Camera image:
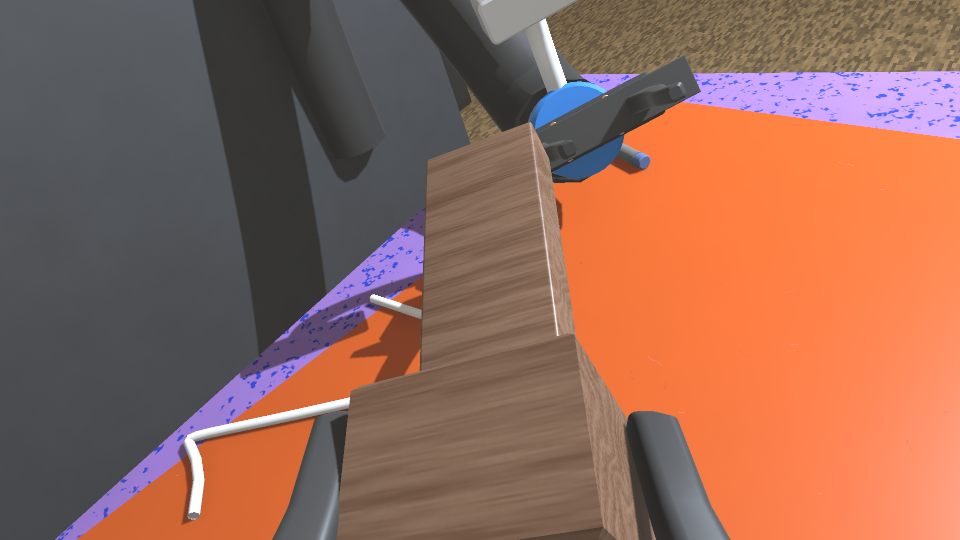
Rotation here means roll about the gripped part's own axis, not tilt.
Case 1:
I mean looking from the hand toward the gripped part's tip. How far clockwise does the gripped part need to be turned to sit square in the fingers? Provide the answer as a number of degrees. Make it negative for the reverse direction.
+25
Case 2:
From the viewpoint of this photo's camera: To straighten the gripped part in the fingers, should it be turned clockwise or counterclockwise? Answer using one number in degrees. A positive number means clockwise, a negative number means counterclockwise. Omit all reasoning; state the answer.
+25
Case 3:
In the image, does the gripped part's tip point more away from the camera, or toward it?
away
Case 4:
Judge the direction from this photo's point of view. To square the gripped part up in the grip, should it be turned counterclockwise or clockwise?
clockwise
